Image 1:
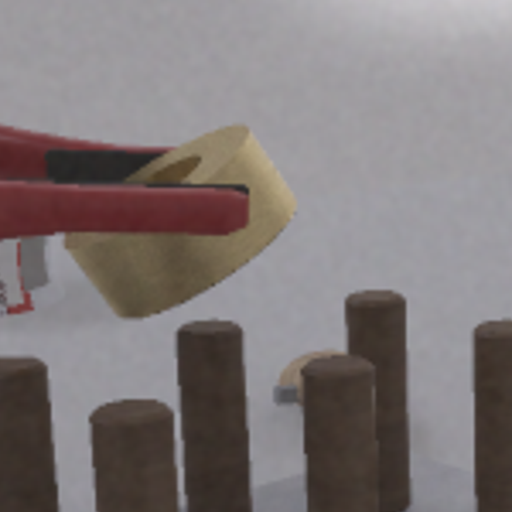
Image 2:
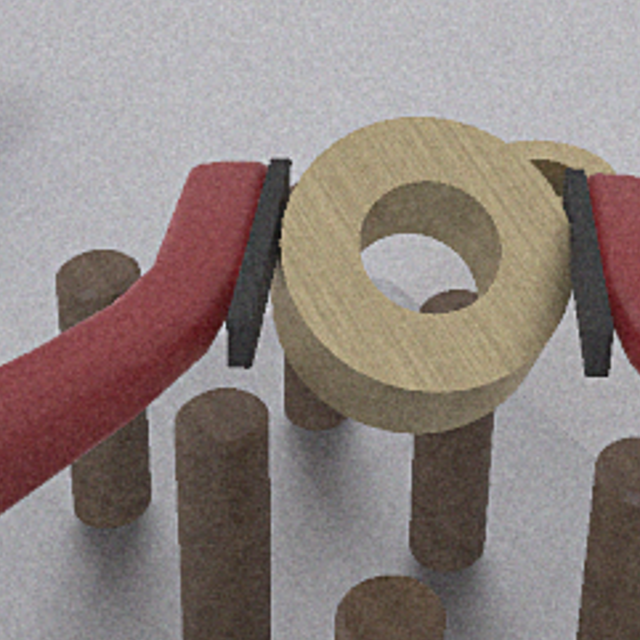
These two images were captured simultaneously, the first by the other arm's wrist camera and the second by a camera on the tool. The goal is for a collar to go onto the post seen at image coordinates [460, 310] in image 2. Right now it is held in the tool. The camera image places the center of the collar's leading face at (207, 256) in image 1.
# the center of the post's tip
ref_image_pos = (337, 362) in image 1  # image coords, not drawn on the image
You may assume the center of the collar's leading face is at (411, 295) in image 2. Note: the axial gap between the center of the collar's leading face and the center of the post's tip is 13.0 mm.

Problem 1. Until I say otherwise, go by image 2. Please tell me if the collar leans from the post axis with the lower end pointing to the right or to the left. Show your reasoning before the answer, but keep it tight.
Lower end at (411, 295)
10 mm back along its center line: (429, 249)
If it were straight, that would be at (415, 204)
The difference has a component of 17.2 px to the right
At about 11.14 px/mm, that's 17.2 / 11.14 = 1.5 mm
Its upper end leans asin(1.5 / 10) = 9° that way, so its lower end points to the left
Final answer: left
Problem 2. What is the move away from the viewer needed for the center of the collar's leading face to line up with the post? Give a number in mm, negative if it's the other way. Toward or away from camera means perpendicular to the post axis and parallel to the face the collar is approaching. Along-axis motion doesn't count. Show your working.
Image 2: lower end at (411, 295), post at (460, 310)
Image 1: lower end at (207, 256), post at (337, 362)
Let g be the gap along the axis, d the offset away from image 2's camera, and s the offset to the right in image 2
s ≈ -5.0 mm
In image 2 it looks 1.1 mm out along the axis: 0.8 g + 0.6 d + 0.01 s = 1.1
In image 1 it looks -15.4 mm across the axis (right is positive): 1.0 d - 0.02 s = -15.4
Solving: g = 13.1 mm, d = -15.5 mm
Final answer: 15.5
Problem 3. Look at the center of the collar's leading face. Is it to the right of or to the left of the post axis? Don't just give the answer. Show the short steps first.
Lower end at (411, 295), post at (460, 310)
Gap along the axis ≈ 13.0 mm
Pushed straight on, it lands at (407, 405)
Its miss has a component of 48.3 px to the left
Scale that way ≈ 9.7 px/mm
Offset = 48.3 / 9.7 = 5.0 mm
Final answer: left
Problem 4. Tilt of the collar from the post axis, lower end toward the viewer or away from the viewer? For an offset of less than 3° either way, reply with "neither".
away
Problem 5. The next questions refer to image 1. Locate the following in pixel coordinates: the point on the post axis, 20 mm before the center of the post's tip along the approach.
(331, 205)
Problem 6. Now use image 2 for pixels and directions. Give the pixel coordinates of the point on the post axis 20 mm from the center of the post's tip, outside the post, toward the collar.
(469, 149)
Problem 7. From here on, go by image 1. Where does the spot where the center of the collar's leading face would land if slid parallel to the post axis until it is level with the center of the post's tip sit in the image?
(213, 357)
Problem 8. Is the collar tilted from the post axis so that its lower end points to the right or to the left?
right
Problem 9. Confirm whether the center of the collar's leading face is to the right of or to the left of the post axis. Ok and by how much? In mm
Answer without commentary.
left, 15.2 mm
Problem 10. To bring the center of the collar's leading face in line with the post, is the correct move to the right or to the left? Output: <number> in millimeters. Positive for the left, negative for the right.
-15.2
